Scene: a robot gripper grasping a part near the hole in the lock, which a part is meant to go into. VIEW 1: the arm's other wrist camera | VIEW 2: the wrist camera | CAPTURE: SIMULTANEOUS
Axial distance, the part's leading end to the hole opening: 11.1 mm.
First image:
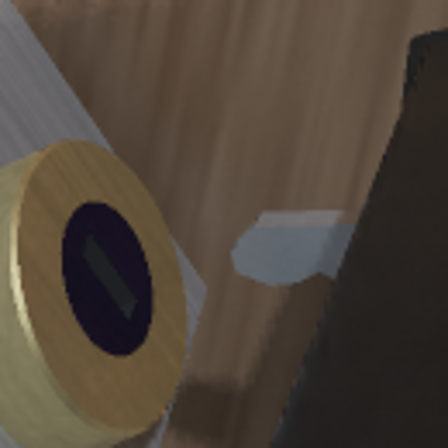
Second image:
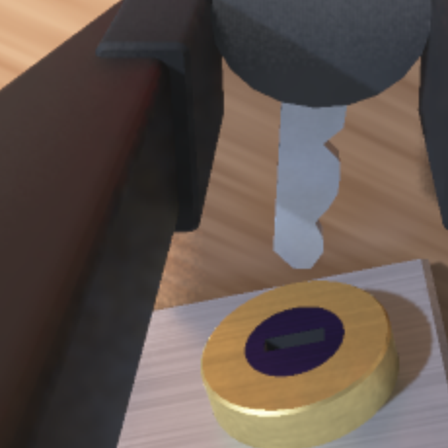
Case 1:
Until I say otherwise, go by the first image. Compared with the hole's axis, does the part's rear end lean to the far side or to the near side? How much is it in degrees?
2.5° to the near side

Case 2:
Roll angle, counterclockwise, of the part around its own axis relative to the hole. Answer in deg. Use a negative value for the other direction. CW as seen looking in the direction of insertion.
-1.5

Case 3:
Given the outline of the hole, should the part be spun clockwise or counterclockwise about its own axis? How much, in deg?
1.5° counterclockwise

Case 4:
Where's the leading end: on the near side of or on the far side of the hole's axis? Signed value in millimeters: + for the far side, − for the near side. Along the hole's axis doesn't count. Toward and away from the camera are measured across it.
2.1
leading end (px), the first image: [237, 255]
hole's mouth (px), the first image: [108, 276]
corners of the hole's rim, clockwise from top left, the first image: [89, 232], [136, 299], [128, 321], [80, 252]
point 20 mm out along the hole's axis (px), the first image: [303, 187]
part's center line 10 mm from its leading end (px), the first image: [342, 252]
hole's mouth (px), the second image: [294, 340]
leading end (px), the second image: [301, 262]
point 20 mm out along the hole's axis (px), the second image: [257, 210]
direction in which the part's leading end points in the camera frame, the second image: [-0.07, 0.82, 0.57]
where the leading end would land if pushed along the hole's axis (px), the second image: [320, 333]
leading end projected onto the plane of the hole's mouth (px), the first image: [131, 303]

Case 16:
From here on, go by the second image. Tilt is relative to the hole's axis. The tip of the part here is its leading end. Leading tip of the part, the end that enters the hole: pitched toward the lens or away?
Away

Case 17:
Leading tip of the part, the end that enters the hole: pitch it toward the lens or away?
Toward the lens
